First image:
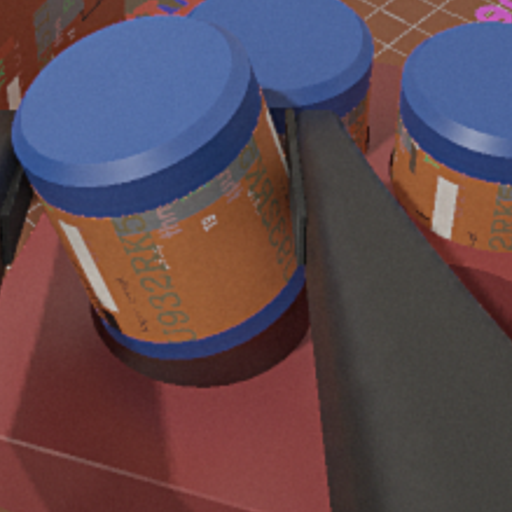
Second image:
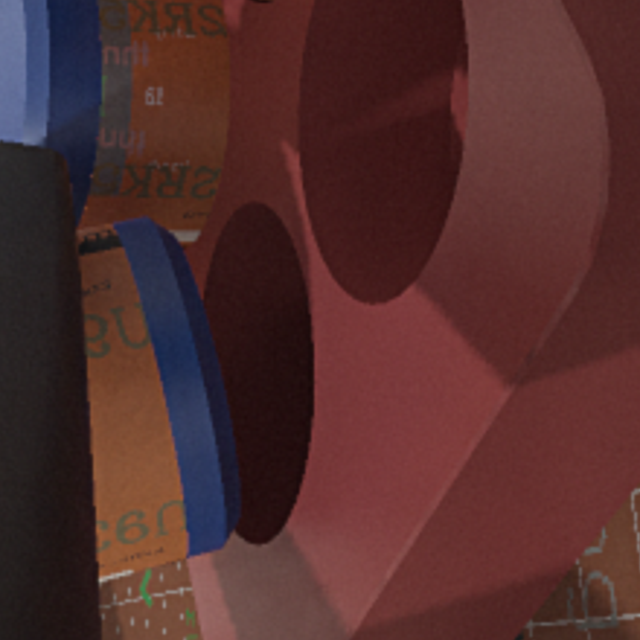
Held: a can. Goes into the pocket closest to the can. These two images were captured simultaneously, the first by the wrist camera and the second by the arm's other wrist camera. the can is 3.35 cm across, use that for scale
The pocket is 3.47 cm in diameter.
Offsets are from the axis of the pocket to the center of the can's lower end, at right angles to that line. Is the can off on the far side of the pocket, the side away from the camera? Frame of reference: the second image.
No

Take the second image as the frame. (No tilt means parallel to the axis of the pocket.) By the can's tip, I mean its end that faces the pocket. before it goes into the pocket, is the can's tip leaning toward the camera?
yes

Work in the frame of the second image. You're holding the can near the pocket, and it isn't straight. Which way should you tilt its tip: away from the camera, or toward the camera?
away

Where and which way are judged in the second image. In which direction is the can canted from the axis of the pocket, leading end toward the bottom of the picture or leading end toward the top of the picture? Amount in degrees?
up, 12.4°

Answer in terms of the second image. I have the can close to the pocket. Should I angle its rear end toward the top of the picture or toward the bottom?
Top
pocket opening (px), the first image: x=202, y=292
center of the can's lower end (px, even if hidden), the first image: x=206, y=274
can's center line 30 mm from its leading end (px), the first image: x=143, y=127
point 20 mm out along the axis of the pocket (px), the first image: x=201, y=198
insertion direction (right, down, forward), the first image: [0.00, 0.82, 0.57]
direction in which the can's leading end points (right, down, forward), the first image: [0.28, 0.79, 0.54]
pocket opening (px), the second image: x=250, y=370
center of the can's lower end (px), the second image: x=200, y=376
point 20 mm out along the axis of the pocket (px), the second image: x=57, y=373
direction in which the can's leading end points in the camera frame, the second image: [0.96, -0.20, 0.22]
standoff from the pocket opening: 5.9 mm
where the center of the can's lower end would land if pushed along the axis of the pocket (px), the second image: x=256, y=375
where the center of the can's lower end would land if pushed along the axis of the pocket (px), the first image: x=207, y=301
